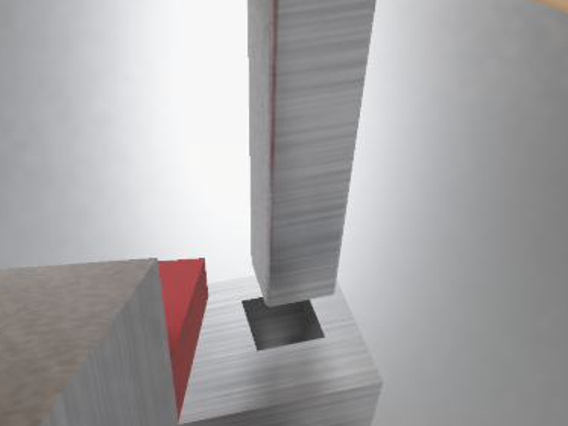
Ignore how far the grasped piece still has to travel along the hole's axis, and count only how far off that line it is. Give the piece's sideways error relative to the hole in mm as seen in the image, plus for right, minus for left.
+1.7 mm
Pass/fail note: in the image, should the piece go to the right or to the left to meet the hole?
To the left
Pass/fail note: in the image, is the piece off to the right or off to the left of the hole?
Off to the right
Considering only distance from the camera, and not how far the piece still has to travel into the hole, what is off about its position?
It is too far from the camera
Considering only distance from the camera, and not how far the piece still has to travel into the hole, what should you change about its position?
Move it closer to the camera
